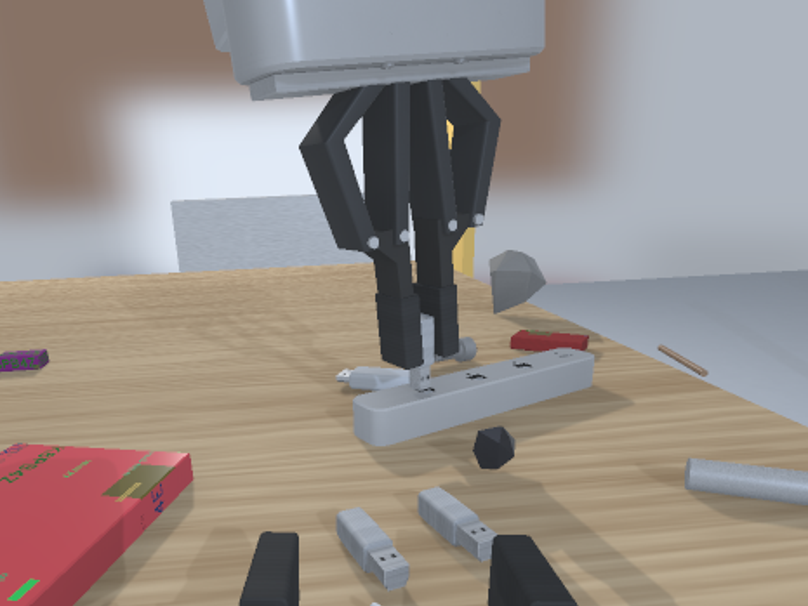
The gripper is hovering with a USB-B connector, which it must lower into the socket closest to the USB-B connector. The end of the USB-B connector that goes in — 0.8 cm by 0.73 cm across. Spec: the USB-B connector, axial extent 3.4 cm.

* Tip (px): (420, 387)
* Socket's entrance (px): (426, 390)
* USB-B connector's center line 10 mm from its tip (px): (420, 367)
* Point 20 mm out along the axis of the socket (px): (426, 349)
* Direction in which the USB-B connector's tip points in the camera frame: [0.05, 0.92, 0.40]
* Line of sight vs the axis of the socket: 71°
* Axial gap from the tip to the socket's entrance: 2 mm
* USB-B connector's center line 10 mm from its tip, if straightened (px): (420, 367)
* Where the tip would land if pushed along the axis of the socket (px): (420, 391)

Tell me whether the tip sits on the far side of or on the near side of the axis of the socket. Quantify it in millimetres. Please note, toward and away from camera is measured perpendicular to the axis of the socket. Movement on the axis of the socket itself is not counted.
Unclear from this view: probably between 8 mm to the near side and 3 mm to the far side. I'd look again from closer, or from another side.

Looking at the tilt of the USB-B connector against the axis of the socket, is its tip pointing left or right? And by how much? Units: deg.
0°

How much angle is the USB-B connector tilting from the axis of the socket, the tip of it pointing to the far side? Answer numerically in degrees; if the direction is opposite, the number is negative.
3

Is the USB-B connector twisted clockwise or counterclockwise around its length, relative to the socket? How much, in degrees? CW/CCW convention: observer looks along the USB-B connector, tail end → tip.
Hard to tell from this view: probably between 22° clockwise and 26° counterclockwise. I'd look again from closer, or from another side.

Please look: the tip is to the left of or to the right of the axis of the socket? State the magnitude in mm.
Left, 3 mm

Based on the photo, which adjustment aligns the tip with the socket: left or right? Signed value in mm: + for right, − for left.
3
